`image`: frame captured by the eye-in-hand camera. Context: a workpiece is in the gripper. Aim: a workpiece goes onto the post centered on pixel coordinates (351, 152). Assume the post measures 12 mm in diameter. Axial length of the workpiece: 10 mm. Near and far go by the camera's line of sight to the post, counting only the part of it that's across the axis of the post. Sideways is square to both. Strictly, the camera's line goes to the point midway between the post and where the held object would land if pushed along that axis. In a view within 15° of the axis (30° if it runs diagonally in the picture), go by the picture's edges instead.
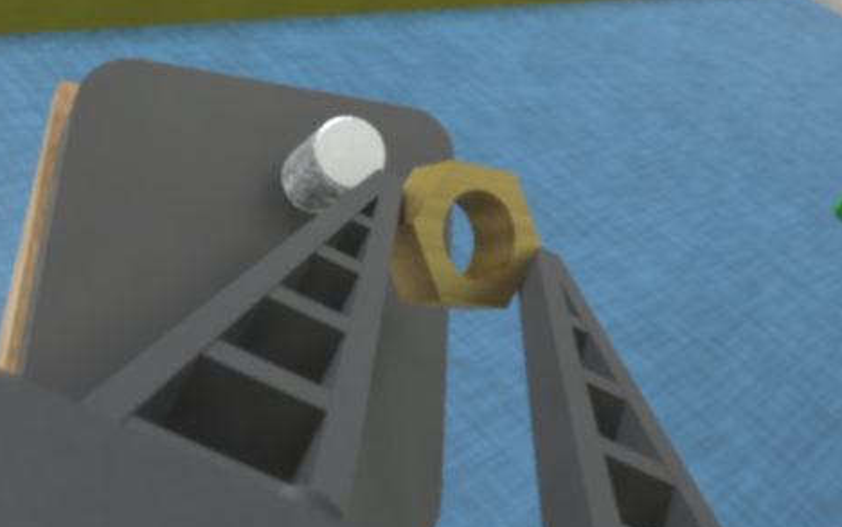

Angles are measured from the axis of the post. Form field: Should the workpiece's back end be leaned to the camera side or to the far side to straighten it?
The back end should be leaned 5.7° to the camera side.

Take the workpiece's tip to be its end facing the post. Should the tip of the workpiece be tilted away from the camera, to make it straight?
Yes

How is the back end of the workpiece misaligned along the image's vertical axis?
Tilted down

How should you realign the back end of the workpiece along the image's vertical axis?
Tilt it up

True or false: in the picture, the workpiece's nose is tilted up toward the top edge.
True

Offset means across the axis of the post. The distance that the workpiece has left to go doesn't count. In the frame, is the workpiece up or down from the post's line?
It's down from the line in the frame.

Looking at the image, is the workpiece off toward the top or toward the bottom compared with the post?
It's off toward the bottom of the image.

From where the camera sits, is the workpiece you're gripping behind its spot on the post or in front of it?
Behind
